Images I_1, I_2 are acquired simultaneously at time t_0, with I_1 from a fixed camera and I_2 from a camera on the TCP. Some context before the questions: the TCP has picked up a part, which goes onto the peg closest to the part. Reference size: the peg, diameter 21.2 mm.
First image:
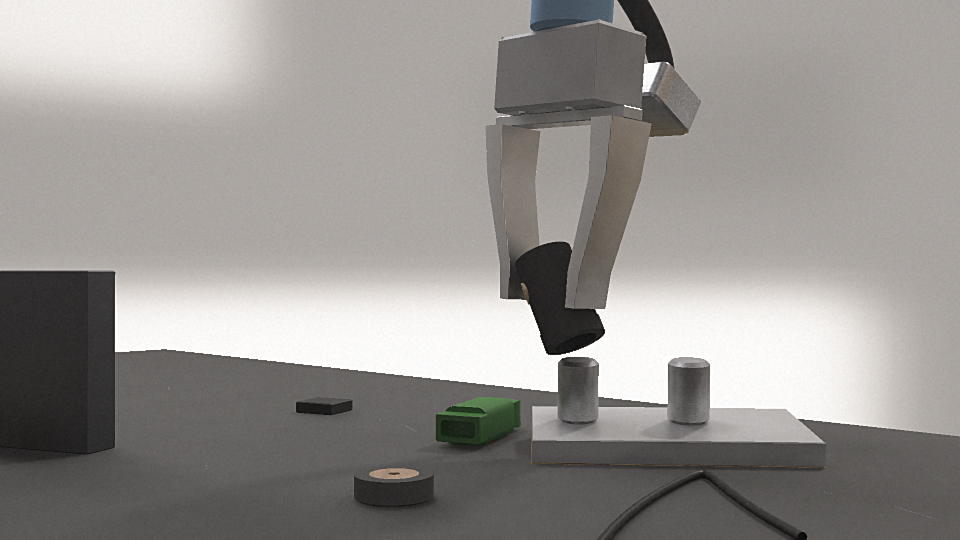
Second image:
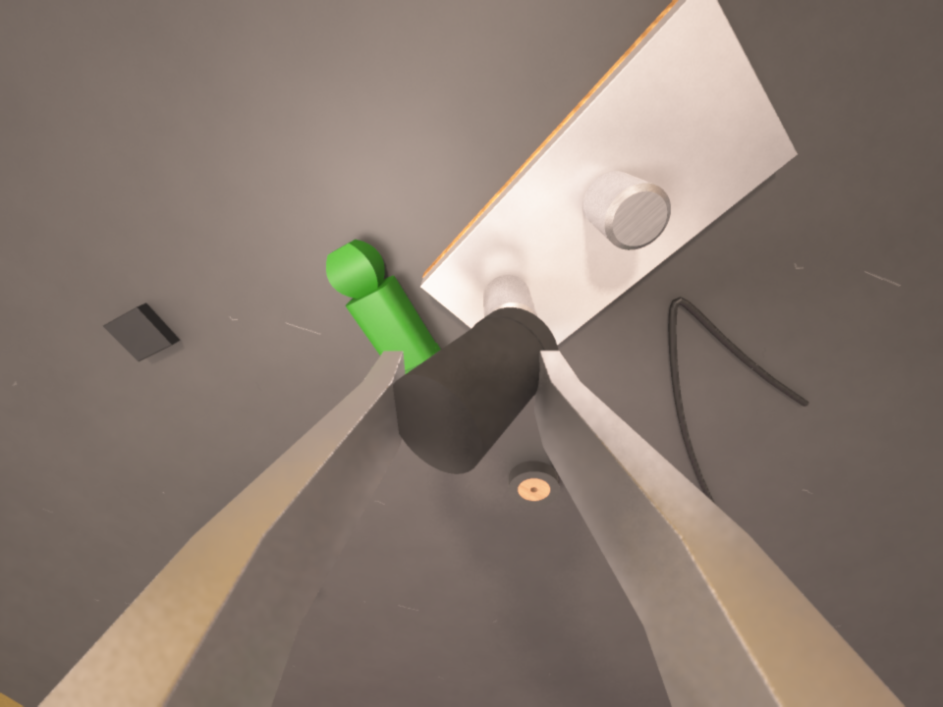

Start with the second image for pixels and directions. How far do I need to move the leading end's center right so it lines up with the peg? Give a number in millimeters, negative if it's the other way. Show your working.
Leading end at [516, 348], peg at [512, 330]
Gap along the axis ≈ 9.2 mm
Pushed straight on, it lands at [514, 336]
Its miss has a component of 0.9 px right
Scale that way ≈ 2.62 px/mm
Offset = 0.9 / 2.62 = 0.3 mm
So: -0.3
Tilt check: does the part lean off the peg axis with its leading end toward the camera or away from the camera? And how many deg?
11° away
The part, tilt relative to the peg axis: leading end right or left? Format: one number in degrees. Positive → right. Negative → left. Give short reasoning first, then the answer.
Leading end at [516, 348]
50 mm back along its center line: [433, 425]
If it were straight, that would be at [536, 454]
The difference has a component of 96.9 px left
At about 3.81 px/mm, that's 96.9 / 3.81 = 25.4 mm
Its tail end leans asin(25.4 / 50) = 31° that way, so its leading end points right
So: 31
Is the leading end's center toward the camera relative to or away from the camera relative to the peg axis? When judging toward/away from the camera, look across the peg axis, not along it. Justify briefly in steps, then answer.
The second image: leading end at [516, 348], peg at [512, 330]
The first image: leading end at [575, 342], peg at [578, 359]
Let g be the gap along the axis, d the offset away from the second image's camera, and s the offset to the right in the second image
s ≈ 0.3 mm
In the second image it looks 7.0 mm out along the axis: 0.5 g + 0.87 d = 7.0
In the first image it looks 8.5 mm out along the axis: 0.98 g - 0.15 d - 0.09 s = 8.5
Solving: g = 9.1 mm, d = 2.8 mm
So: Away
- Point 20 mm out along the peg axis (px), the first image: [578, 320]
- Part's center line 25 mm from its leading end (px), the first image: [559, 298]
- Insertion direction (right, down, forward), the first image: [0.01, 1.00, 0.08]
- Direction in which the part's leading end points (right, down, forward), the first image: [0.31, 0.88, -0.37]
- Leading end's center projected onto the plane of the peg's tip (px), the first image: [575, 360]
